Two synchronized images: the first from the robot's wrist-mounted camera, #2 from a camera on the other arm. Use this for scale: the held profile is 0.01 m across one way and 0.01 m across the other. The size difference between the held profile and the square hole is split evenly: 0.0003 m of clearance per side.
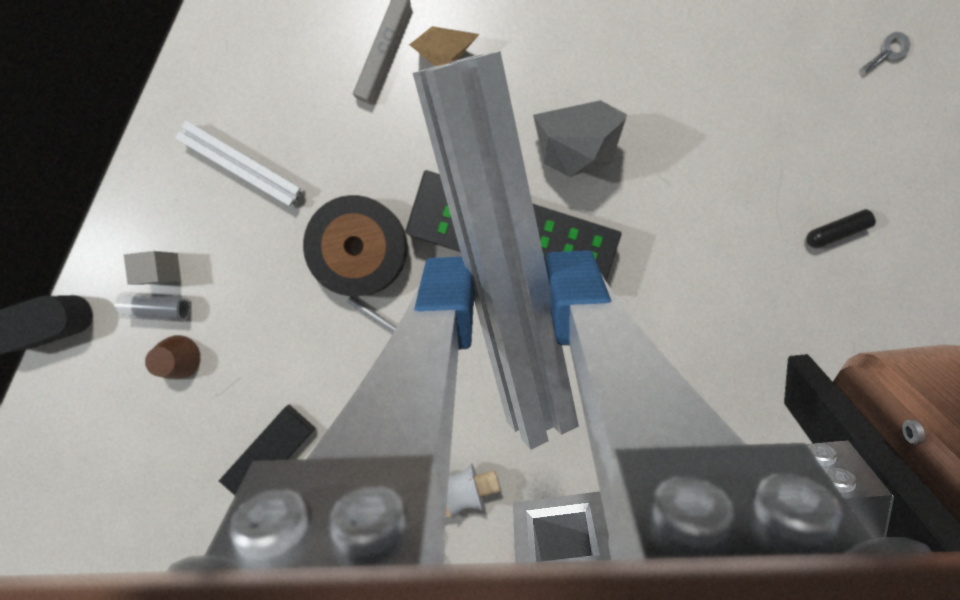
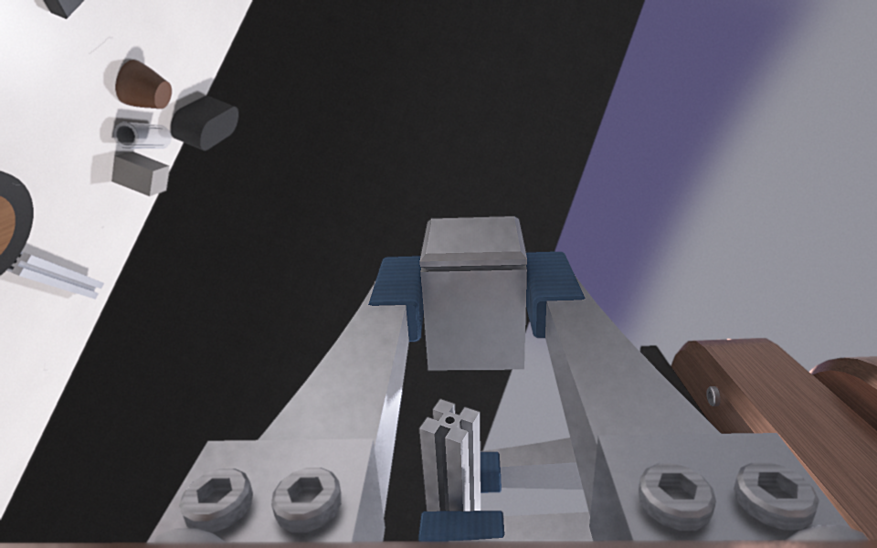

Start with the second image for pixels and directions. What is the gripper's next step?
Tilt the held profile's tail end 3° towards the camera, pivoting on its leading end. Roll it 24° clockwise, as seen from its tail end. Shift the held profile 6.2 mm right. Then guide it straight in.

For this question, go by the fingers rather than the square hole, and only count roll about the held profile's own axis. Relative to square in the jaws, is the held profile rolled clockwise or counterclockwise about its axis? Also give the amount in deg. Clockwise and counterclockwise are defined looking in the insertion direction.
counterclockwise, 24°

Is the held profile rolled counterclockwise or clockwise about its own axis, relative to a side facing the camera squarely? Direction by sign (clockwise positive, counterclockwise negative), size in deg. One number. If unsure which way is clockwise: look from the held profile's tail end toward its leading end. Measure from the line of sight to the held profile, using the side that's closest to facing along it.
-28
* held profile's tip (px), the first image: (542, 424)
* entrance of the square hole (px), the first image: (560, 531)
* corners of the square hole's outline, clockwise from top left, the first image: (531, 514), (584, 507), (592, 551), (535, 558)
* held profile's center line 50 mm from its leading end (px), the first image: (478, 160)
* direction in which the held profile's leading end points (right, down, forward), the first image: [0.24, 0.88, 0.41]
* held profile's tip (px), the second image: (449, 420)
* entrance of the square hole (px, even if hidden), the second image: (475, 342)
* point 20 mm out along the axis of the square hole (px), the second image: (477, 417)
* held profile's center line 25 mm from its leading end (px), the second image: (453, 493)
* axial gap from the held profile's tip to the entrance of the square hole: 21.0 mm
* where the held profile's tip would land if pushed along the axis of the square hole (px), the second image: (445, 342)
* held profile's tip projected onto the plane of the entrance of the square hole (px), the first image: (557, 507)

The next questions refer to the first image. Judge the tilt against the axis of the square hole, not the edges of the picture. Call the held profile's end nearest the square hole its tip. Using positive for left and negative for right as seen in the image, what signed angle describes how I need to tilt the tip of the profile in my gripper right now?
3°

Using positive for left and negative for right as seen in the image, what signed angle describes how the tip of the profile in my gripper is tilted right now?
-3°
